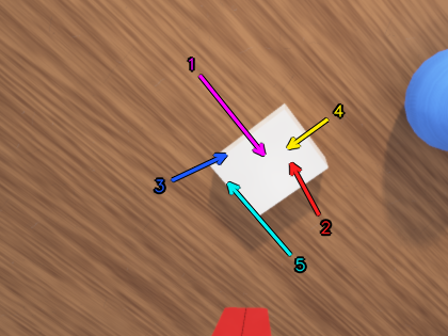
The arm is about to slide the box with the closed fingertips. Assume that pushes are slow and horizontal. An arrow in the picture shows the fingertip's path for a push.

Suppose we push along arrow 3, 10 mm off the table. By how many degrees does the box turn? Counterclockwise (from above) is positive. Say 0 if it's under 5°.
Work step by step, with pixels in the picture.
The push goes from (172, 180) to (224, 155).
In the picture, it goes mostly right.
The center of mass is at (270, 161).
The push's line passes above the center of mass.
Pushing right, above the center of mass, turns it clockwise.
Answer: -11
